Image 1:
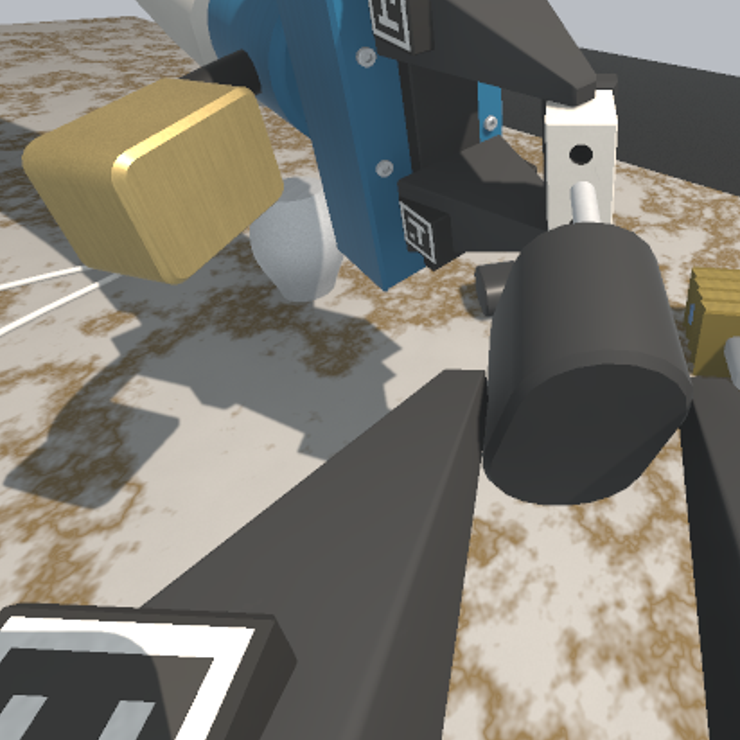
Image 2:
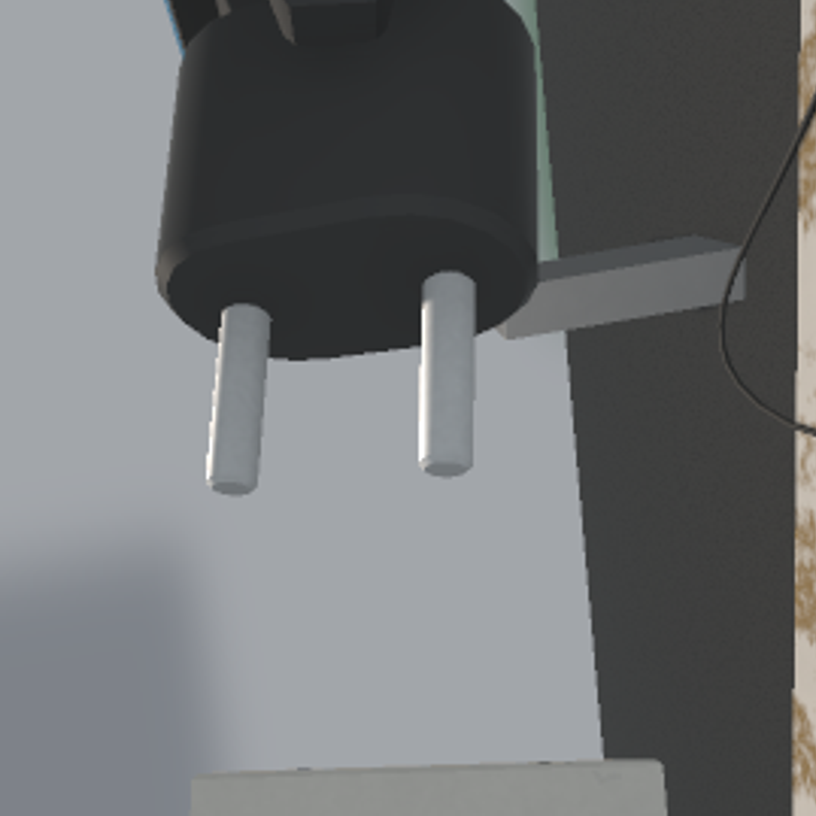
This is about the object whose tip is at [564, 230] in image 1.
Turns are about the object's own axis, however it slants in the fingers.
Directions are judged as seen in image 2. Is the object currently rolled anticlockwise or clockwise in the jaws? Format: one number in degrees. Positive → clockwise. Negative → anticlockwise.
-19
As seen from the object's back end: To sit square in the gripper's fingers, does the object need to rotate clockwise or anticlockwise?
anticlockwise
